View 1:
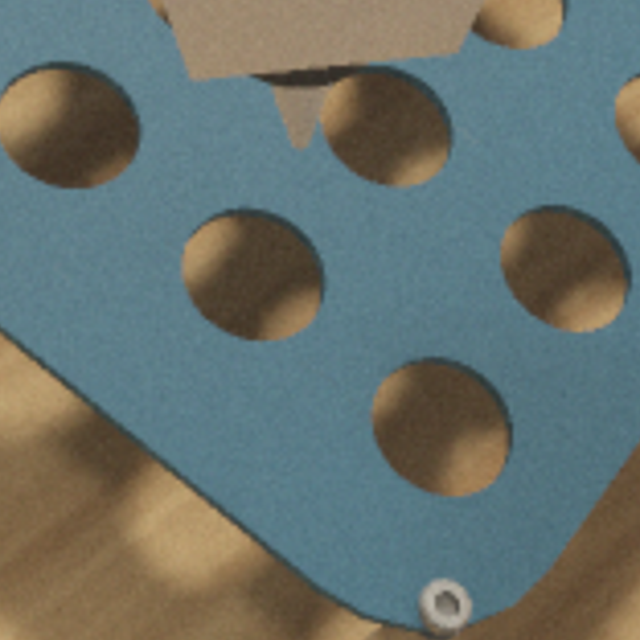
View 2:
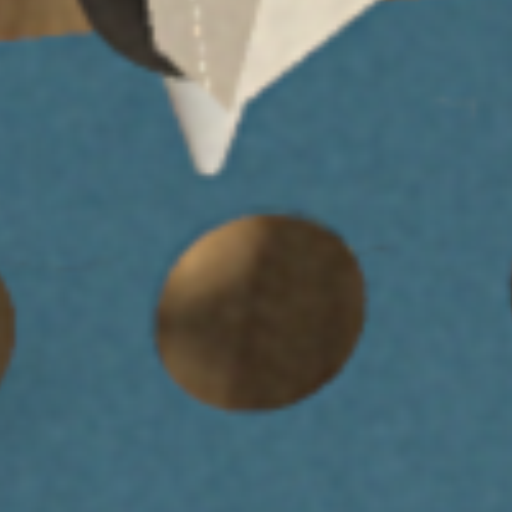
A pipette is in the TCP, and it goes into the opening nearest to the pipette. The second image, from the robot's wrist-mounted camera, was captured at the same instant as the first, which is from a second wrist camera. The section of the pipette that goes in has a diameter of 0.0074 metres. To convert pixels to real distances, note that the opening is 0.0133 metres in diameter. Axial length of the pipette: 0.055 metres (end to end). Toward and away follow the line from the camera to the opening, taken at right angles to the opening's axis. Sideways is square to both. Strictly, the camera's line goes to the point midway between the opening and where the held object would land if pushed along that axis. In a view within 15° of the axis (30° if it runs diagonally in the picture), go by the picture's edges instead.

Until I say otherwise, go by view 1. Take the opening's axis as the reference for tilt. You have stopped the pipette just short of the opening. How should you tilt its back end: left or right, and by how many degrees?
Right, 14°
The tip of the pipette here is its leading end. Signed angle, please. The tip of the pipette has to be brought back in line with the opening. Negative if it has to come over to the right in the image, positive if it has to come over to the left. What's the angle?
14°
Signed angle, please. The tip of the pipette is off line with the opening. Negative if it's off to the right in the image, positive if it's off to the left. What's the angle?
-14°
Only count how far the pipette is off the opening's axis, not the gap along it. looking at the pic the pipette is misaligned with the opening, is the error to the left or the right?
to the left
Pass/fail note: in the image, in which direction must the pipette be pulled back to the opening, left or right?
Right
